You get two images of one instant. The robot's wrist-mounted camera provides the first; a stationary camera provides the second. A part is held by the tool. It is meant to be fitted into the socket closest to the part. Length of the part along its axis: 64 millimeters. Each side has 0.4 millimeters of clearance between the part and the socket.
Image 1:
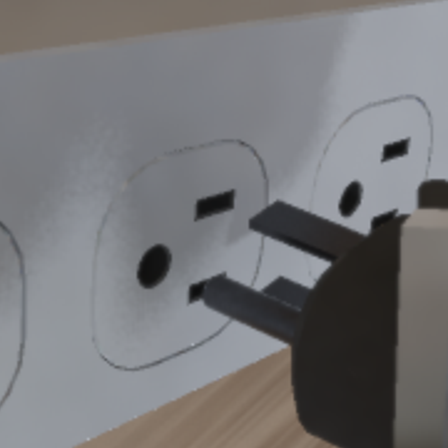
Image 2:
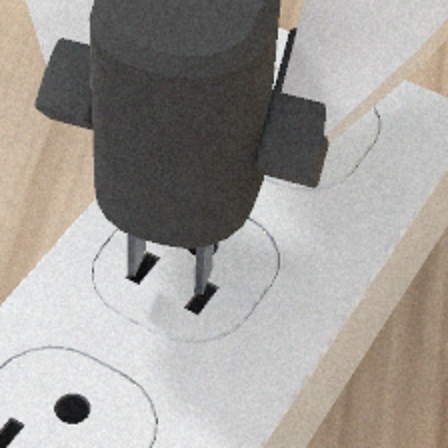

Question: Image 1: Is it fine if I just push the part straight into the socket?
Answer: Not yet. Tilt the part's tail end 2.1° nearer to the camera, pivoting on its tip. Twist it 13.3° clockwise, as seen from its tail end. Move the part 0.0015 m toward the bottom of the picture and 0.0028 m nearer to the camera. Then slide it straight in.

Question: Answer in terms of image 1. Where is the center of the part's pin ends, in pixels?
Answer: [239, 269]

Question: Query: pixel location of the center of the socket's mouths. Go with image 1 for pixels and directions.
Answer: [185, 255]

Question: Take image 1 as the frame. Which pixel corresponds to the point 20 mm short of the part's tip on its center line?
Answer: [360, 322]

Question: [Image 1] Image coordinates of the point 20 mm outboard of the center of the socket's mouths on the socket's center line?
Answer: [299, 309]

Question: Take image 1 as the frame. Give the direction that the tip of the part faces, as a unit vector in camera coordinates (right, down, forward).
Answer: [-0.84, -0.38, 0.38]

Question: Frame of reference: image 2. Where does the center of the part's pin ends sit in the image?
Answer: [178, 251]

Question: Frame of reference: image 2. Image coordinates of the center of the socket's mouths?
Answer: [186, 264]

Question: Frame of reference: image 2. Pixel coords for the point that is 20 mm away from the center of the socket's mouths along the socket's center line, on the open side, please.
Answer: [191, 192]

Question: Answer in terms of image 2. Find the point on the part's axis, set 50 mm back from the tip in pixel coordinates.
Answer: [184, 57]

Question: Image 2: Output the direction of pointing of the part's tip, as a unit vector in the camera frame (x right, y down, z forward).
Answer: [0.01, 0.71, 0.70]

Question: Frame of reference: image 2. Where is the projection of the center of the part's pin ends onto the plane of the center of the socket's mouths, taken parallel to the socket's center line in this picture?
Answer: [176, 275]

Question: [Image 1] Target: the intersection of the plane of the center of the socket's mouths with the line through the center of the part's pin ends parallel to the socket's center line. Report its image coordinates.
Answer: [201, 251]

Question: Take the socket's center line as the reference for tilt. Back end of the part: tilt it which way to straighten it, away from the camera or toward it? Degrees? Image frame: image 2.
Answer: Away from the camera, 2.1°

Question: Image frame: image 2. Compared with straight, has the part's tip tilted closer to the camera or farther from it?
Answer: Farther from the camera.

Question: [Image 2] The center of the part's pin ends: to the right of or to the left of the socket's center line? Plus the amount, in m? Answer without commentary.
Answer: left, 0.0016 m

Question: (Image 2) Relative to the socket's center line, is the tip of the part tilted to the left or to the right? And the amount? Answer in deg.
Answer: right, 1.2°
